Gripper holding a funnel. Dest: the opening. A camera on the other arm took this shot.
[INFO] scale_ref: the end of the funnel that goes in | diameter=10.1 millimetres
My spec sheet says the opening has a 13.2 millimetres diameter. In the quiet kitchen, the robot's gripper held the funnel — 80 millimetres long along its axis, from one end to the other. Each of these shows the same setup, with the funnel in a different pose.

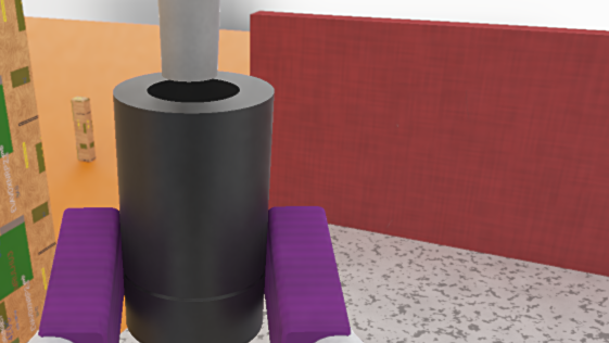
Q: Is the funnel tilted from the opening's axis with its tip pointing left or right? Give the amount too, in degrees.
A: 0 degrees
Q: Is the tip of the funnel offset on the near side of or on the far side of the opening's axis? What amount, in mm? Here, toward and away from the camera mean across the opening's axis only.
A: Far side, 3 mm
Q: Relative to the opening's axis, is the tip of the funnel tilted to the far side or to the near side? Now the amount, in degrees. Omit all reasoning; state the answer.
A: 0 degrees

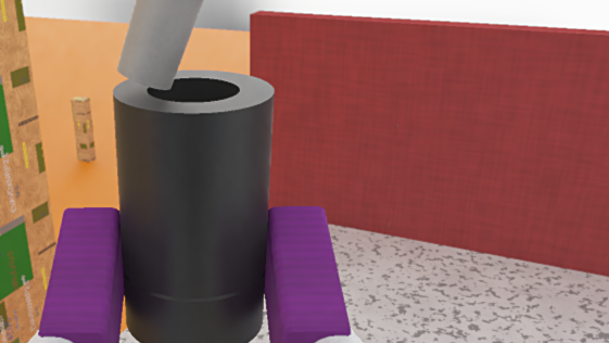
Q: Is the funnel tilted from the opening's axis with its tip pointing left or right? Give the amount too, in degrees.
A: Left, 20 degrees
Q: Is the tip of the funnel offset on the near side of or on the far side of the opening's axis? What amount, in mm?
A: Far side, 1 mm
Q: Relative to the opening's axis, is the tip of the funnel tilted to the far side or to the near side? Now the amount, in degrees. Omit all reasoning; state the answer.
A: Near side, 1 degree

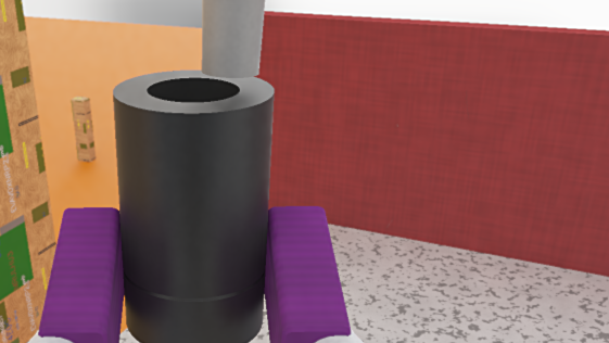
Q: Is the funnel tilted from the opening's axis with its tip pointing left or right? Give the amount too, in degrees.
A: Left, 2 degrees
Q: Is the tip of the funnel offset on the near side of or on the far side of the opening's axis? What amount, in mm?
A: Far side, 1 mm
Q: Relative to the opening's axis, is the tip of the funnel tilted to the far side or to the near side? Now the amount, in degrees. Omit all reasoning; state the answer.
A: Near side, 3 degrees

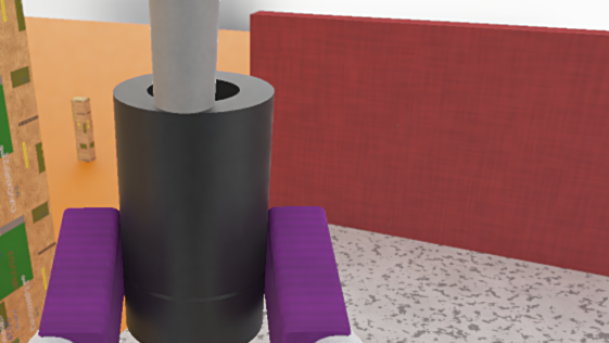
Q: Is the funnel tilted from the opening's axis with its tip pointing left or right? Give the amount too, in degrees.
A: Left, 1 degree
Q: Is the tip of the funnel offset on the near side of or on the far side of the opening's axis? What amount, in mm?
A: Near side, 8 mm
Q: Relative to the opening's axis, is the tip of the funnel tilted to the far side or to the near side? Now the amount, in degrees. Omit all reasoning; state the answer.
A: Far side, 5 degrees

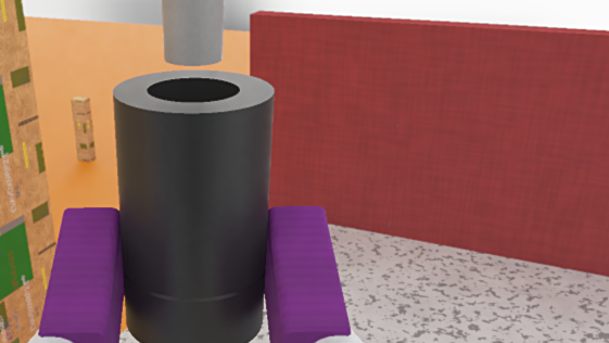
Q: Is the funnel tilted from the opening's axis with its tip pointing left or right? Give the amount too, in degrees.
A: 0 degrees
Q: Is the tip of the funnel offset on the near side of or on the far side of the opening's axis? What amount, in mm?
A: 0 mm
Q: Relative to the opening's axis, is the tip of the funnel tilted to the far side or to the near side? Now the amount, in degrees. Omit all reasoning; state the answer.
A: 0 degrees

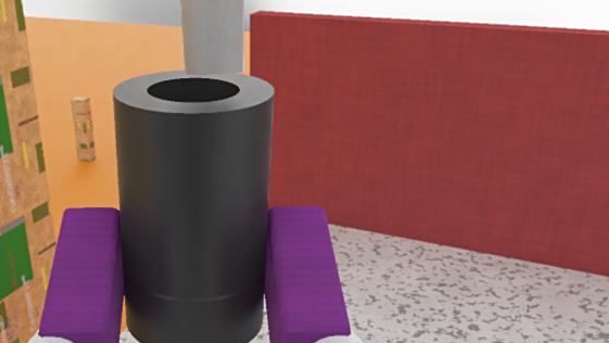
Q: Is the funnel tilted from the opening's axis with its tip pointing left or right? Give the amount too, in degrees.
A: Right, 2 degrees
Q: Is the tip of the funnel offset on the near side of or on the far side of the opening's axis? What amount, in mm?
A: Near side, 3 mm
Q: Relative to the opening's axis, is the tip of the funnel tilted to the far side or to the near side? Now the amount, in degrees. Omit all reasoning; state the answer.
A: Near side, 11 degrees

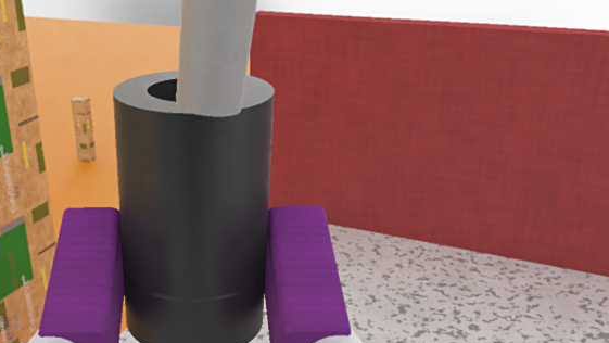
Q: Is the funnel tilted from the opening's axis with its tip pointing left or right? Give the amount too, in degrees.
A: Left, 6 degrees
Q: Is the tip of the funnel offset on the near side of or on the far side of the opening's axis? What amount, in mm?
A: Near side, 14 mm
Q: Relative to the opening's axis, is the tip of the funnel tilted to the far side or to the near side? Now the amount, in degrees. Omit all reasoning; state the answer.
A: Near side, 1 degree

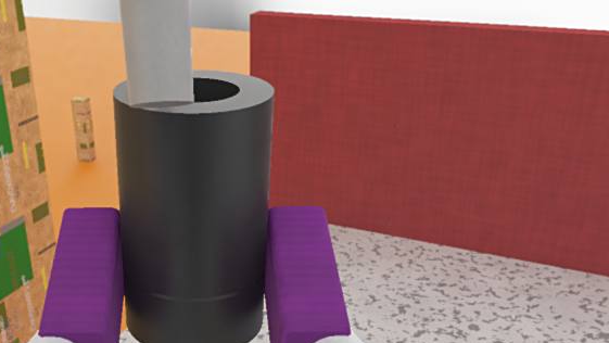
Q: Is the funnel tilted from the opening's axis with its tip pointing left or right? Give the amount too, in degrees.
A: Right, 3 degrees
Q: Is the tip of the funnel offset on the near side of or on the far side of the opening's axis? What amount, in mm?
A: Near side, 13 mm
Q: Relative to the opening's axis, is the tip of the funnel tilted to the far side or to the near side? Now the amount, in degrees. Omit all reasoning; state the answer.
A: Near side, 22 degrees
